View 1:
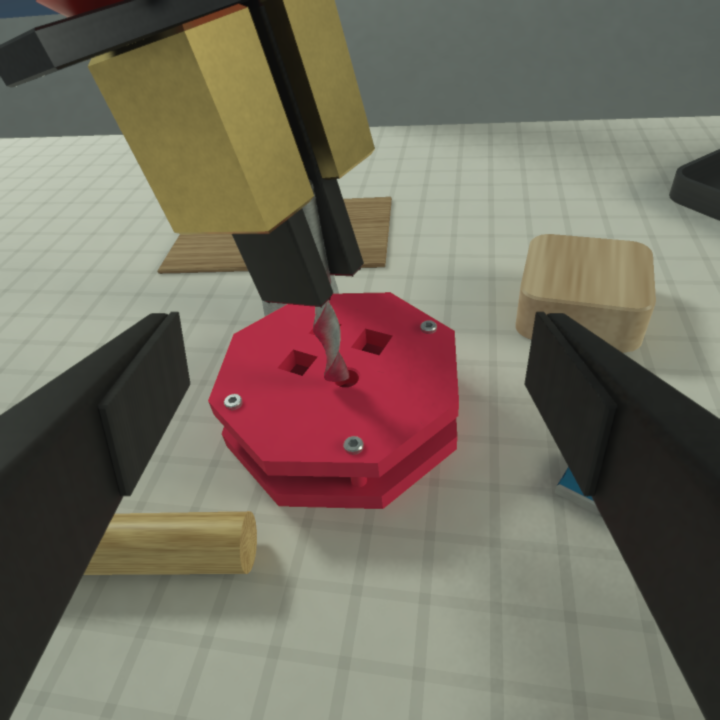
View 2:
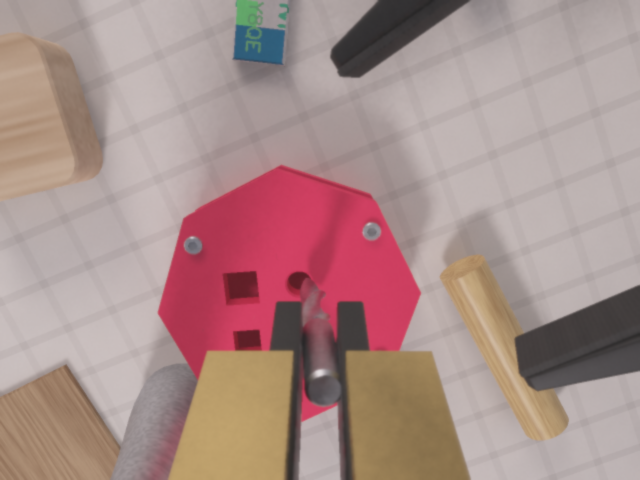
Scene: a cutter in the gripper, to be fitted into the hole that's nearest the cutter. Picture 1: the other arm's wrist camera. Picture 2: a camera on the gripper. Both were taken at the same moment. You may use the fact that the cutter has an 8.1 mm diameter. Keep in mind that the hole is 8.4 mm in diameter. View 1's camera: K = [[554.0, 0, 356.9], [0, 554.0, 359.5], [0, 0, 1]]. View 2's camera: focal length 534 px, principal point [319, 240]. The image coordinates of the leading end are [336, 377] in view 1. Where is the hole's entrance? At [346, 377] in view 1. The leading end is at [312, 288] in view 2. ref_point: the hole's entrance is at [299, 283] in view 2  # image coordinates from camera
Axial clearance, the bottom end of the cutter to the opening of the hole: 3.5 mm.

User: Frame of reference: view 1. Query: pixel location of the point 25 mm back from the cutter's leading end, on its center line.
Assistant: [324, 320]
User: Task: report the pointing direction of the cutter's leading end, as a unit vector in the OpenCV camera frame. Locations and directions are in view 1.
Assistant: [0.12, 0.69, 0.71]
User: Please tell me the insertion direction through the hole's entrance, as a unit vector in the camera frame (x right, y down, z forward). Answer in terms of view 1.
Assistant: [0.09, 0.73, 0.68]
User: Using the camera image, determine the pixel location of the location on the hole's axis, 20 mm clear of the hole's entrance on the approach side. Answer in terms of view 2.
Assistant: [296, 303]
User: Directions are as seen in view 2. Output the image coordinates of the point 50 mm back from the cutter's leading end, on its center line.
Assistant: [320, 352]
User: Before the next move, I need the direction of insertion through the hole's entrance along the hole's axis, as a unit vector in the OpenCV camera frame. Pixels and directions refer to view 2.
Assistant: [0.00, -0.21, 0.98]
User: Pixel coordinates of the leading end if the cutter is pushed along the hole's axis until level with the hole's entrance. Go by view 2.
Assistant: [312, 285]
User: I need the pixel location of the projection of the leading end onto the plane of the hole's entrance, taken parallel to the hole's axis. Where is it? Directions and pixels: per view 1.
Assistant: [338, 384]
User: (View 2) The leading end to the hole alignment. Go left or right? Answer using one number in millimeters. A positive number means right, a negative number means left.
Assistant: -4.3
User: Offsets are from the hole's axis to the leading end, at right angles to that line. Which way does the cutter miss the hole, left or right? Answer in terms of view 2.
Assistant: right
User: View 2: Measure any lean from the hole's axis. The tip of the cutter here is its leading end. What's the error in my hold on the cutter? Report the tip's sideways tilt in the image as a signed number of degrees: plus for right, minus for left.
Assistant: -3°
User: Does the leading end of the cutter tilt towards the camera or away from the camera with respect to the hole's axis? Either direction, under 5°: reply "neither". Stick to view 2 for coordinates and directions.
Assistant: neither
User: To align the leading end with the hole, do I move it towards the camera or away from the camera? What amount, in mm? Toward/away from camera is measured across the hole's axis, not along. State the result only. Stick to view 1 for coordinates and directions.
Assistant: away, 3.0 mm
